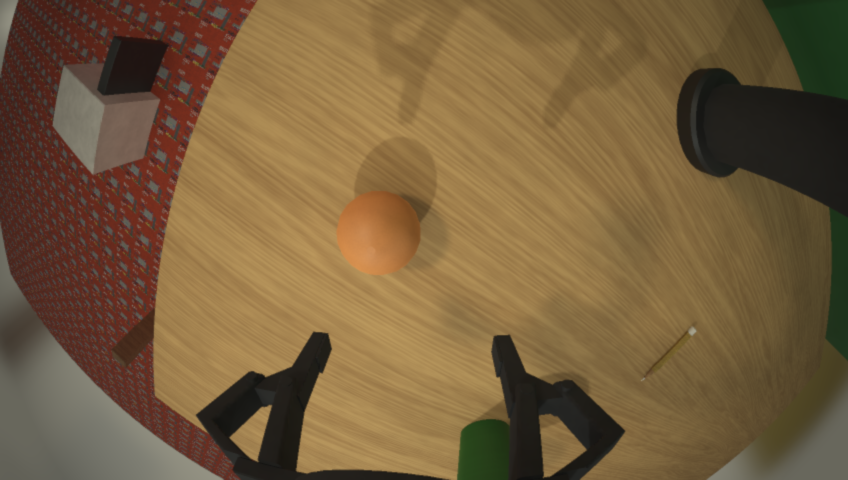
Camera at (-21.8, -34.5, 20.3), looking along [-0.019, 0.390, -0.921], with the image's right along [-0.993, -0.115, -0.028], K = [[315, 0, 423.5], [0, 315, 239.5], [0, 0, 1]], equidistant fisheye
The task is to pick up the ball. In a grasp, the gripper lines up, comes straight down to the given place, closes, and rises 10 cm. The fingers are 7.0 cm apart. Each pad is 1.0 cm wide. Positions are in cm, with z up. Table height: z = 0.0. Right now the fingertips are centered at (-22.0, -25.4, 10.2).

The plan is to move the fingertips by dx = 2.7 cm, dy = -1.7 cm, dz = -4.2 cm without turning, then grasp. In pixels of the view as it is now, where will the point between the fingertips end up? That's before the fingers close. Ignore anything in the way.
(366, 258)

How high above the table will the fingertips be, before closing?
6.1 cm

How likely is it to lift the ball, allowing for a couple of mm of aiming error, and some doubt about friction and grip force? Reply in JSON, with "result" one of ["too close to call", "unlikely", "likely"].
{"result": "unlikely"}

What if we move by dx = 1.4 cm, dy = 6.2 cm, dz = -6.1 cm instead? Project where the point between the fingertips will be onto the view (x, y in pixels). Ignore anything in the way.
(387, 349)

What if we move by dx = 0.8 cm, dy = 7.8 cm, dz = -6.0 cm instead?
(394, 366)
